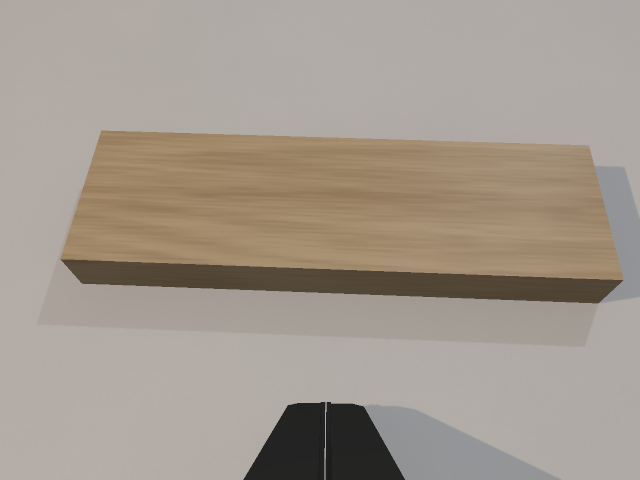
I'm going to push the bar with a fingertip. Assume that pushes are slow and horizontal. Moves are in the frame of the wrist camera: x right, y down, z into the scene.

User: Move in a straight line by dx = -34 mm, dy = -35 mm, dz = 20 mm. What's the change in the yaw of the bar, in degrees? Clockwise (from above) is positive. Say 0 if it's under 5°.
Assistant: 10

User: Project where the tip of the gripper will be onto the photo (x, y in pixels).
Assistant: (180, 233)
